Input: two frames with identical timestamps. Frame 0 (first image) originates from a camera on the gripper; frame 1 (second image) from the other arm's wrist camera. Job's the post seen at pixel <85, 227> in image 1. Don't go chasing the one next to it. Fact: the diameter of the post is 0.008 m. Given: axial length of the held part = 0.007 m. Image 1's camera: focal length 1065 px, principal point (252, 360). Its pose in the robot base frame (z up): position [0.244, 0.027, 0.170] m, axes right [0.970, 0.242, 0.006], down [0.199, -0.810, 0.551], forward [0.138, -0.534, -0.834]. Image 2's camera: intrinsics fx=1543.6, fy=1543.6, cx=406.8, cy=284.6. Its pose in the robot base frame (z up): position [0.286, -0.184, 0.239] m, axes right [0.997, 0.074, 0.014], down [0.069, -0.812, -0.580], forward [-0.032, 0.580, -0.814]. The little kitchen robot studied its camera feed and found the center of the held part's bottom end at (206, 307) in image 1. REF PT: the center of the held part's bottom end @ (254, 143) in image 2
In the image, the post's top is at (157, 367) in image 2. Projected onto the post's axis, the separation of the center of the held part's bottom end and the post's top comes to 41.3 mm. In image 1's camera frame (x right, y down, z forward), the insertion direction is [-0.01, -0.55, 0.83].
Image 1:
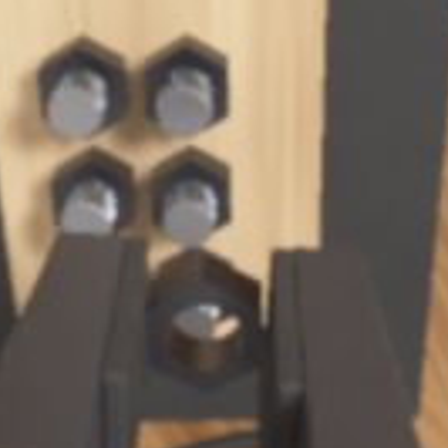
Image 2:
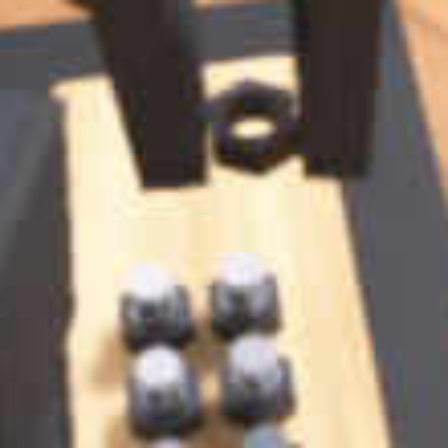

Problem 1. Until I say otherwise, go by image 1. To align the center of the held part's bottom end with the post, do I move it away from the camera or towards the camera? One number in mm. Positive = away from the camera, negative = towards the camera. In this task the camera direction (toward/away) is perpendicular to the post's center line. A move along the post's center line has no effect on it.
14.1

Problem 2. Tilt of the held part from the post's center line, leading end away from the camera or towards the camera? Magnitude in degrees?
0.0°
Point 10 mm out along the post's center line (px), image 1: (76, 258)
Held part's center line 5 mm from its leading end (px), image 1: (205, 330)
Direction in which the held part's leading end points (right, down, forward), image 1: [-0.01, -0.55, 0.83]
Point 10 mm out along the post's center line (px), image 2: (150, 333)
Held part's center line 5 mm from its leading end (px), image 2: (252, 121)
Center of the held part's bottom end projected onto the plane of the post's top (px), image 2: (270, 301)
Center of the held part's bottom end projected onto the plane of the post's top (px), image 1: (214, 165)

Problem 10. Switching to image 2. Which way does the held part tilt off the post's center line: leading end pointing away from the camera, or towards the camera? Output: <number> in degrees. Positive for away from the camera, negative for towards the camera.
0.0

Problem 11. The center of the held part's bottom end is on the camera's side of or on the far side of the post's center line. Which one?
Far side

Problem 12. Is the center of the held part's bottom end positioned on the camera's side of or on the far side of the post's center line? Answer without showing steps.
Far side

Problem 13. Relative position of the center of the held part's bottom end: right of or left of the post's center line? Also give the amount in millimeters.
Right, 20.3 mm
